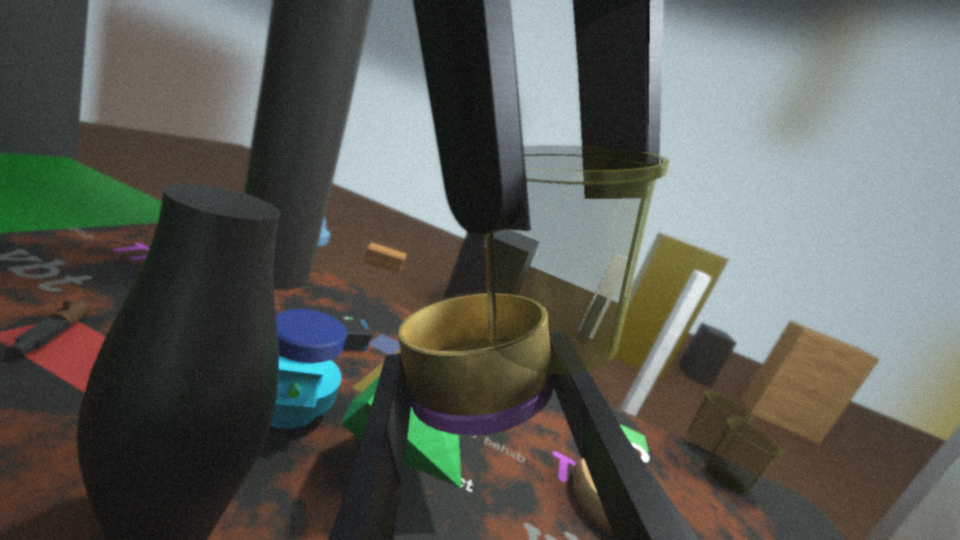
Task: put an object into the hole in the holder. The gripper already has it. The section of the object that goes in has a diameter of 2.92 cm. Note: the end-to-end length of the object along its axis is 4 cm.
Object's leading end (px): (551, 334)
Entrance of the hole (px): (472, 318)
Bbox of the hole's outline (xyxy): [402, 294, 541, 351]
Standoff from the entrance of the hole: 3 mm
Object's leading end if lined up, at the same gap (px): (470, 308)
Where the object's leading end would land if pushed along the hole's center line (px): (552, 345)
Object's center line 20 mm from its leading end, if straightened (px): (544, 249)
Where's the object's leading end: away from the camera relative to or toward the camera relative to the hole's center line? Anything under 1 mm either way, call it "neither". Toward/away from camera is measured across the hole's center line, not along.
Toward
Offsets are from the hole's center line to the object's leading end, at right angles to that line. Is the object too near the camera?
Yes
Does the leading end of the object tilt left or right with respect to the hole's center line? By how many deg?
7.4 degrees left
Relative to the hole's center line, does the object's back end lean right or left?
Right
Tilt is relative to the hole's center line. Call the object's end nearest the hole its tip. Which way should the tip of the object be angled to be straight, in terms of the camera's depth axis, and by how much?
Toward the camera, 8.3°
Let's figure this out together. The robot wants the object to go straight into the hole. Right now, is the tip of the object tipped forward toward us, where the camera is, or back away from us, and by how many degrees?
Back away from us, 8.3 degrees.
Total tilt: 11.0 degrees
